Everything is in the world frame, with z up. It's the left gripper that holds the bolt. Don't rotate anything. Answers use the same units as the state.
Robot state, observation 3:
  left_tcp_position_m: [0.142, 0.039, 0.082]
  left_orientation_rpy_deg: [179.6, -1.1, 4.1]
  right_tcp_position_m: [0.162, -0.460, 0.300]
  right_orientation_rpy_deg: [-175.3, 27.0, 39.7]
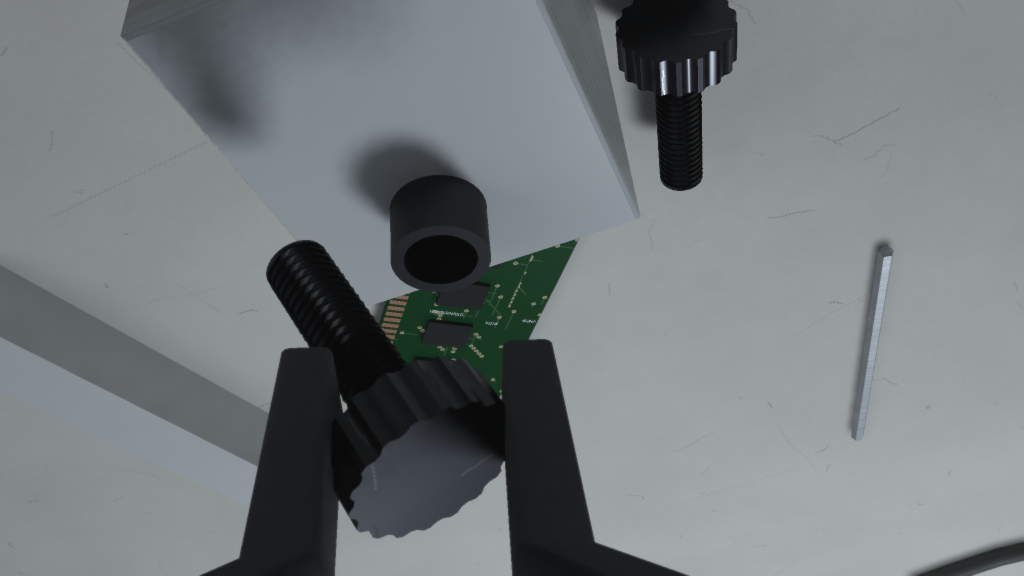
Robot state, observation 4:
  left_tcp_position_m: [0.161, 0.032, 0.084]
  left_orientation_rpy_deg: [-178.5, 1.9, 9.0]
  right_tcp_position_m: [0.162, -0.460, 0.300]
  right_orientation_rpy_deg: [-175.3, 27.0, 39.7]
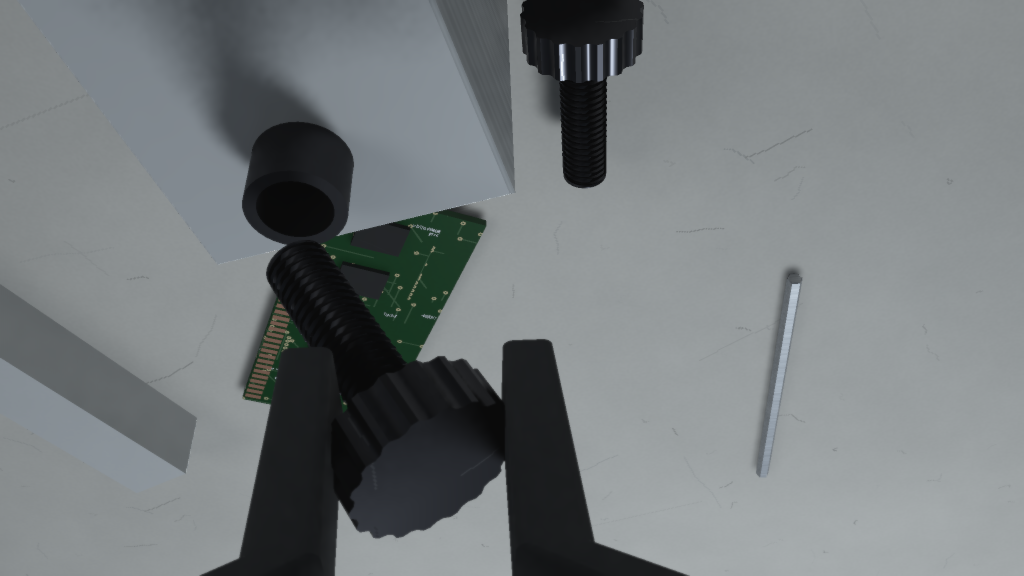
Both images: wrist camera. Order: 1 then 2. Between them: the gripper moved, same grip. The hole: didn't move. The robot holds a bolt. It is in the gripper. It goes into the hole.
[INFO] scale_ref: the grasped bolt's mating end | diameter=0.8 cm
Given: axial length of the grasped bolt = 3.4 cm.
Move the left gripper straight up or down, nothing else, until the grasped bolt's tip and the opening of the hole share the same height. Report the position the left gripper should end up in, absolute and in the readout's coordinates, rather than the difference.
[0.161, 0.032, 0.076]
